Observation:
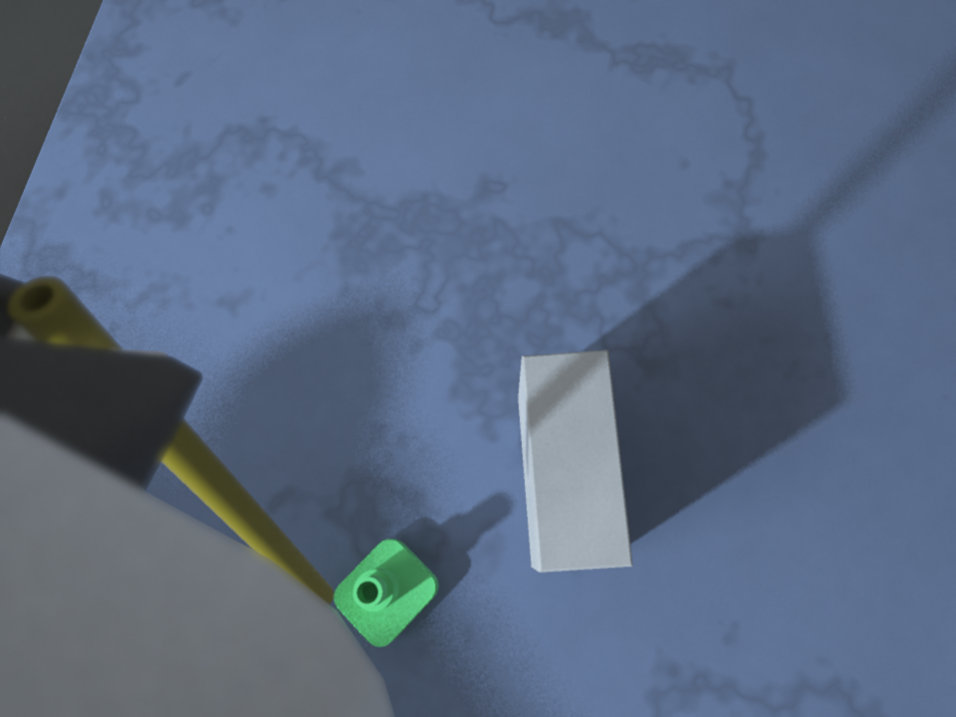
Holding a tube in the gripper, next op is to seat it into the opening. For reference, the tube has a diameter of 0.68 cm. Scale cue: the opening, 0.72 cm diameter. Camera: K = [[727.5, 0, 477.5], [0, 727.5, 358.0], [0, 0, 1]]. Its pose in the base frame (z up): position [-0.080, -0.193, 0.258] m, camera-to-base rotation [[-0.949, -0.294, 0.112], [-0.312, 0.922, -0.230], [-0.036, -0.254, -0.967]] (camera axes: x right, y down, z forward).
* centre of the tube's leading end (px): [321, 595]
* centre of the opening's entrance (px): [367, 592]
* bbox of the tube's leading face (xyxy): [309, 583, 334, 608]
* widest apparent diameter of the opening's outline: 23 px
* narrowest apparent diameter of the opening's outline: 22 px
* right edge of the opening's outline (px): [378, 592]
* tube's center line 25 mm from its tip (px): [296, 569]
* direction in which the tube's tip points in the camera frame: [0.07, 0.53, 0.84]
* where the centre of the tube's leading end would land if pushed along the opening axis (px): [353, 587]
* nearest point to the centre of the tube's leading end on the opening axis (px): [338, 601]
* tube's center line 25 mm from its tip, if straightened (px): [296, 602]

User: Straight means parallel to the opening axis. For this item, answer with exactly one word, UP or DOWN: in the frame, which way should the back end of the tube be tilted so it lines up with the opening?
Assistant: DOWN

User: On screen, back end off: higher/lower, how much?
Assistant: Higher, 17.7°

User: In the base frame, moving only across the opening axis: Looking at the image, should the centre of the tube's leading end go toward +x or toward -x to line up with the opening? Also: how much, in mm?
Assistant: 5.0 mm -x

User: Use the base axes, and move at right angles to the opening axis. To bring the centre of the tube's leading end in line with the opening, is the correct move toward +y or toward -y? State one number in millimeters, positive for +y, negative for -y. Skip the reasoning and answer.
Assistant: -0.2

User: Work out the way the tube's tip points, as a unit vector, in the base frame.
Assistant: [-0.13, 0.28, -0.95]

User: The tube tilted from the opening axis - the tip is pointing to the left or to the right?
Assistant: right

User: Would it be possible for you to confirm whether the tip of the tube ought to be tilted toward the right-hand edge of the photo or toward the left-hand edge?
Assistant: It ought to be tilted toward the left-hand edge.

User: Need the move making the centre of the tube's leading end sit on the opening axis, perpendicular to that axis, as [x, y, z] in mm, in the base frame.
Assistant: [-5.0, -0.2, 0.0]

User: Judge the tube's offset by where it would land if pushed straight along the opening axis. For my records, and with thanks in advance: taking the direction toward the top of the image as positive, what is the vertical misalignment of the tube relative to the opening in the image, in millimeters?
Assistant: +1.4 mm

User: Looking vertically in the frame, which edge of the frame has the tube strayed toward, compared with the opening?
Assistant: The top edge
